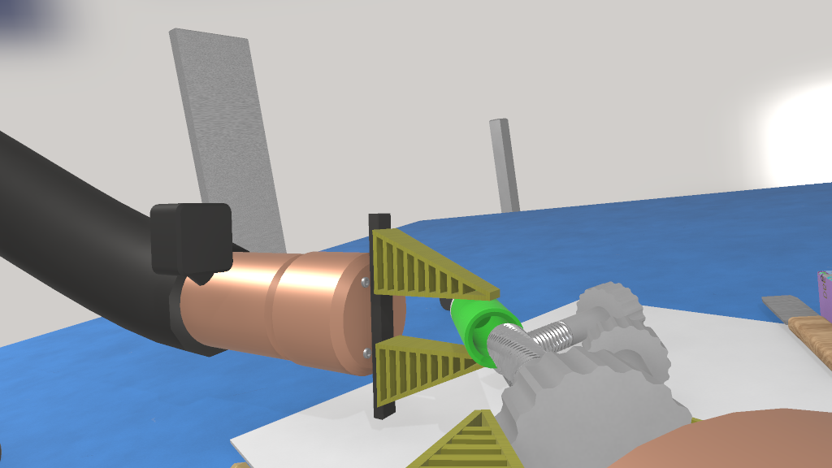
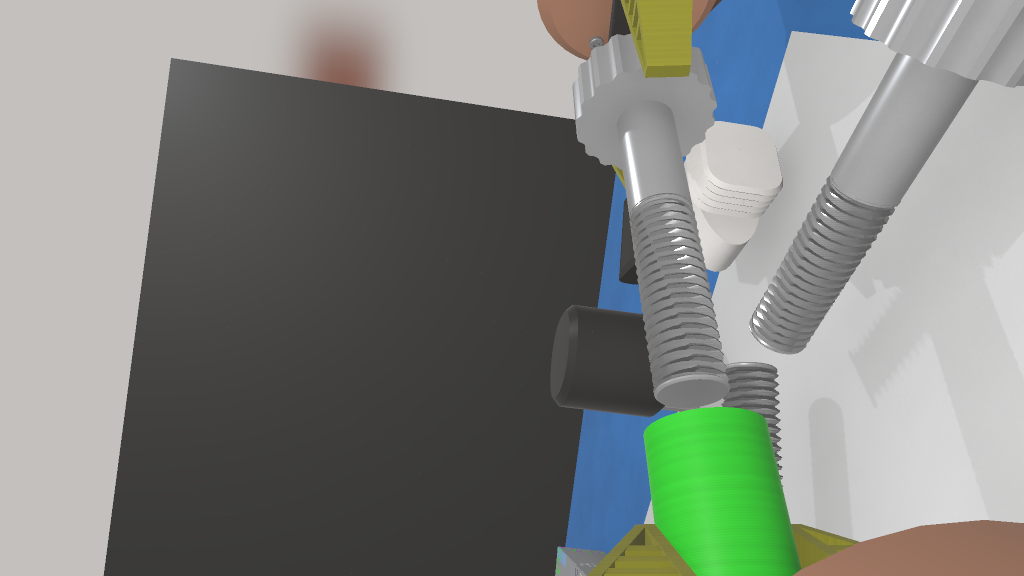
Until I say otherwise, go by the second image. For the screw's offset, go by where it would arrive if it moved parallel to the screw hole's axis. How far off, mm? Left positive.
1.1 mm

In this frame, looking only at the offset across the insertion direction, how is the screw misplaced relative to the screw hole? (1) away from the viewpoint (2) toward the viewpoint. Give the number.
1

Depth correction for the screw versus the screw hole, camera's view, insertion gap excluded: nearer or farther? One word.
nearer

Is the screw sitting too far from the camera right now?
Yes
